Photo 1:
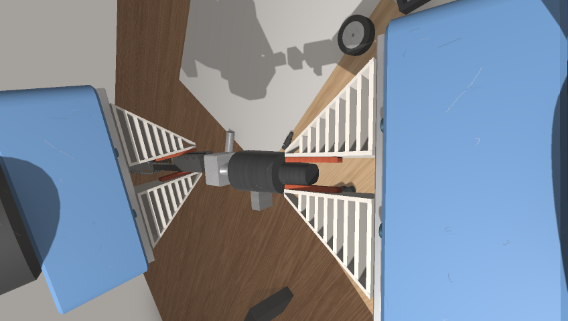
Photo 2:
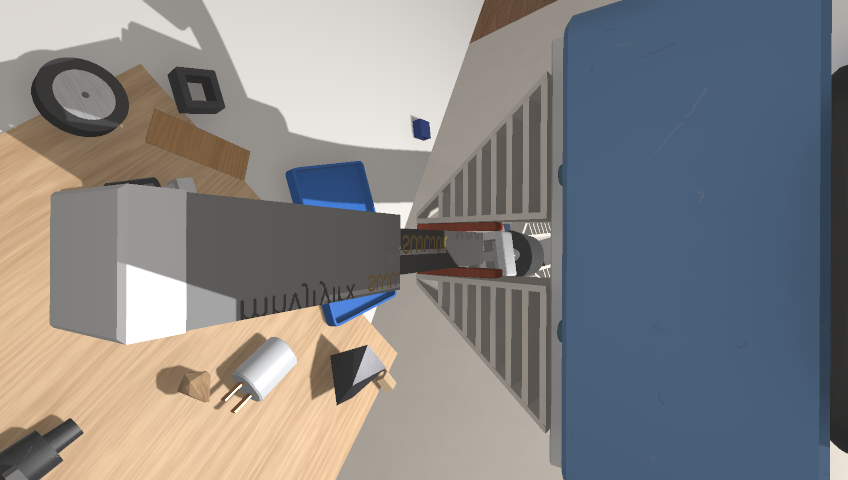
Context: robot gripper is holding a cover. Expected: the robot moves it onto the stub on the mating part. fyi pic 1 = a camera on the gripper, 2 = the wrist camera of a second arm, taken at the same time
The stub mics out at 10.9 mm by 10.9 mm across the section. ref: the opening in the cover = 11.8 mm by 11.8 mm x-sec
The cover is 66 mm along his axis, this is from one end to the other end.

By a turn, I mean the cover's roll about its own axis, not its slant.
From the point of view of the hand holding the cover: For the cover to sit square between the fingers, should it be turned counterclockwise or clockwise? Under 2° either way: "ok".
Clockwise
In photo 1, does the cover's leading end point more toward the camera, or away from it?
Away
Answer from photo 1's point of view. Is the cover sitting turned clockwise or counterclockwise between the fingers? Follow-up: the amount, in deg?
Counterclockwise, 9°
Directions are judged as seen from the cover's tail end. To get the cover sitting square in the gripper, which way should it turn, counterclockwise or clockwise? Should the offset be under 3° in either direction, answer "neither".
Clockwise
